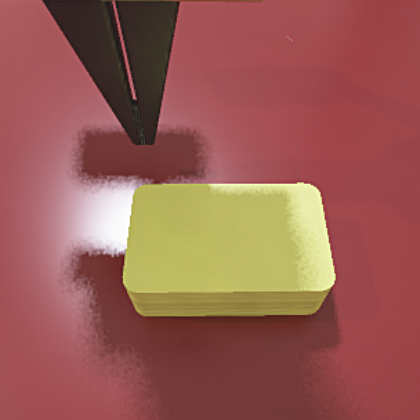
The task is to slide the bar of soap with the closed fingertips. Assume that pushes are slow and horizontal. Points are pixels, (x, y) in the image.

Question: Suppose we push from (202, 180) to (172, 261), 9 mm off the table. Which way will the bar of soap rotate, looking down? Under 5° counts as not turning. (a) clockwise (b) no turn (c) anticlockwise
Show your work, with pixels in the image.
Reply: In the image, it goes mostly down.
The center of mass is at (227, 248). Projected to the push's height, it's at (227, 253).
The push's line passes left of the center of mass.
Pushing down, left of the center of mass, turns it counterclockwise.
Answer: c
